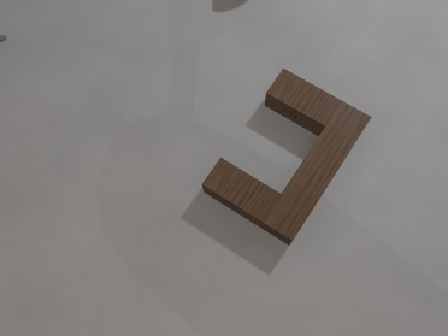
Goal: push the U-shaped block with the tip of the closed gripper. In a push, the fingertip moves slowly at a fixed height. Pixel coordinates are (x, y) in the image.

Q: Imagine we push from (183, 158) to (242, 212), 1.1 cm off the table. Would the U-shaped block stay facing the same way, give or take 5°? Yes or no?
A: No
